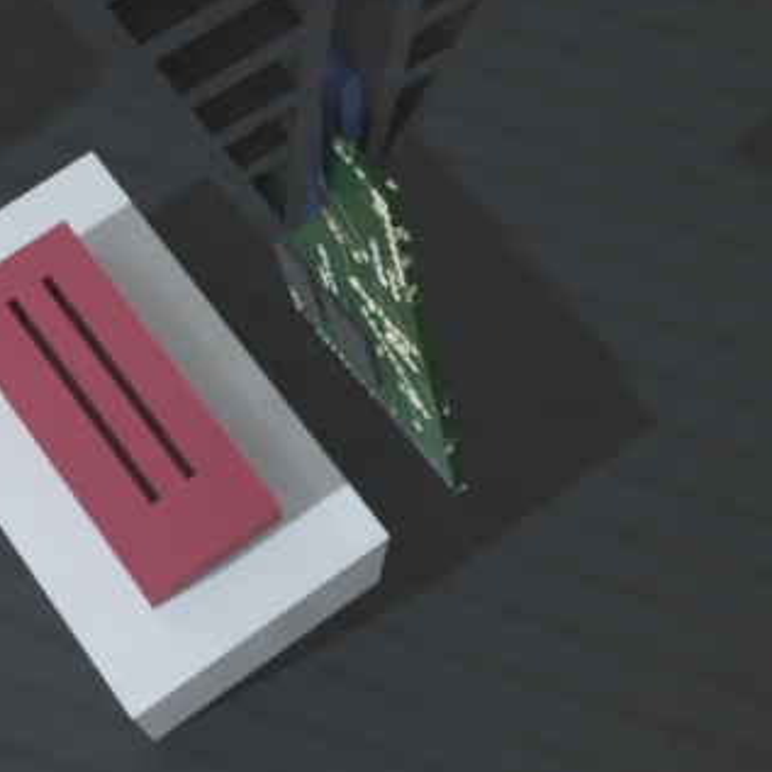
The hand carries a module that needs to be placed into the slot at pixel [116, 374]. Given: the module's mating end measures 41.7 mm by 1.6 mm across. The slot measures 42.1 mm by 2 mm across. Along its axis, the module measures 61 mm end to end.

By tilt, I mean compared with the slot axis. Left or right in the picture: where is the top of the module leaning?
Left

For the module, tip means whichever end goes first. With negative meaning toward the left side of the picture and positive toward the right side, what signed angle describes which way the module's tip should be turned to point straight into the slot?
-10°

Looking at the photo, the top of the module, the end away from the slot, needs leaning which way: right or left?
right

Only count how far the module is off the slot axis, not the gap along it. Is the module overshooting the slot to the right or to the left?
right

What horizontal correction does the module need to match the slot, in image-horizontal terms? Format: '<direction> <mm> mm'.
left 39 mm

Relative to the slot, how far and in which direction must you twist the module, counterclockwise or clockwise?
Twist it 3° counterclockwise.

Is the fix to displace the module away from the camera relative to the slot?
Yes

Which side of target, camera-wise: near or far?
Near.

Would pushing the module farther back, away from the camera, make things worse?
No

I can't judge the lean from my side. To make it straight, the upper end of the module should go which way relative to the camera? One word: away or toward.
toward
